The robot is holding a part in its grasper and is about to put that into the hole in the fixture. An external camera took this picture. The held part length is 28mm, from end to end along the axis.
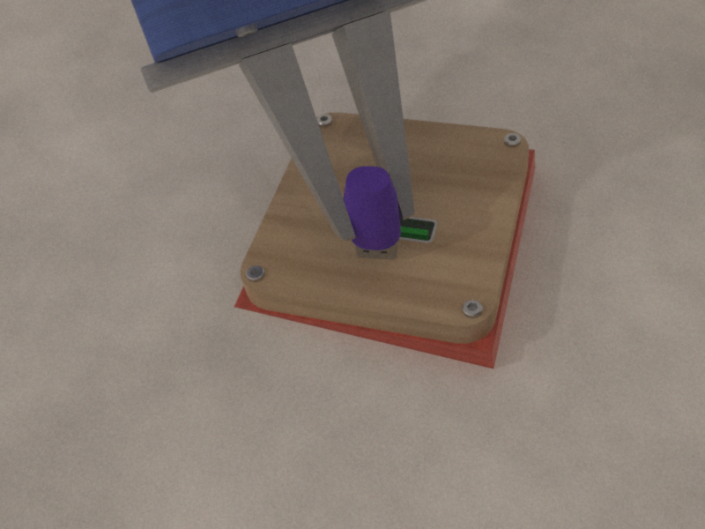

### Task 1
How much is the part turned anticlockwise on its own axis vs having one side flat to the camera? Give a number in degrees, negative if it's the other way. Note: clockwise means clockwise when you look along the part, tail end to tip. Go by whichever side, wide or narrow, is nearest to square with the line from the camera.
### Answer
-16
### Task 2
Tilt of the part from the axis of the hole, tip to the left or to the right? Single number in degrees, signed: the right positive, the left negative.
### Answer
0
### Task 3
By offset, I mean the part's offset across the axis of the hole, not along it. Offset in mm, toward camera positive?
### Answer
6.3 mm
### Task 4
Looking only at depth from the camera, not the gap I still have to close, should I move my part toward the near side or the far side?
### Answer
Toward the far side.
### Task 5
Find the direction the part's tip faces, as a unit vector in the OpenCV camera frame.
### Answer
[0.12, 0.62, 0.77]
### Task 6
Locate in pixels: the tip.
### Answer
[377, 249]
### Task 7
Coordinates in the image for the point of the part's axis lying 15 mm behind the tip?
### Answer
[372, 213]
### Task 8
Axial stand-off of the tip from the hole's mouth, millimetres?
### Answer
0.2 mm
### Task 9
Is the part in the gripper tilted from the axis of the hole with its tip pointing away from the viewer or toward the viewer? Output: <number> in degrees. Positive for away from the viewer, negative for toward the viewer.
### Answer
0
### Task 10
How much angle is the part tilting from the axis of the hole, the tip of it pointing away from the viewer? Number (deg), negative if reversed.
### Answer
0
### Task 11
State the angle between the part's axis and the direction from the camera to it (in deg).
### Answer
40
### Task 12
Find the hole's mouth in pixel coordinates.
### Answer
[412, 228]
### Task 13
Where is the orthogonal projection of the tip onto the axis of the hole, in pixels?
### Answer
[412, 228]
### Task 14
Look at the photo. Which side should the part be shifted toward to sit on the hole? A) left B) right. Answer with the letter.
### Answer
B
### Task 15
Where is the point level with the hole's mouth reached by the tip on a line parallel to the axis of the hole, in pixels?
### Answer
[378, 250]
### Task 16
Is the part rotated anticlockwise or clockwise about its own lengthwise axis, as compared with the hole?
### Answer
Anticlockwise
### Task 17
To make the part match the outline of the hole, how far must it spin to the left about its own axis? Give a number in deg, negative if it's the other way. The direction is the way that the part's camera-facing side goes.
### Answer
6
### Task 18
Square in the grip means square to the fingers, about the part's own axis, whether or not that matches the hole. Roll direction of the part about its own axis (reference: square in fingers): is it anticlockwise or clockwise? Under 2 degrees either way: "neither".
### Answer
Clockwise
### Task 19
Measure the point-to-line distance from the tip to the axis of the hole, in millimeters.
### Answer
12.1
